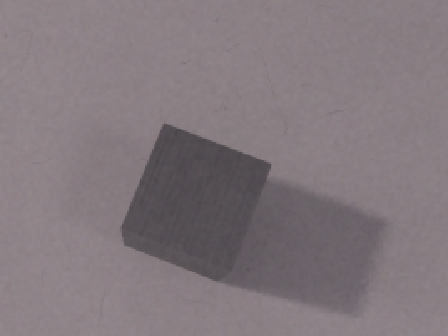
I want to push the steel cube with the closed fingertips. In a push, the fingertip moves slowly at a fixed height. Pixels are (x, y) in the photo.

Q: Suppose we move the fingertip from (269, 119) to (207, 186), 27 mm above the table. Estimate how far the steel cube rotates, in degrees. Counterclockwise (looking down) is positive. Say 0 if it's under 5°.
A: 0
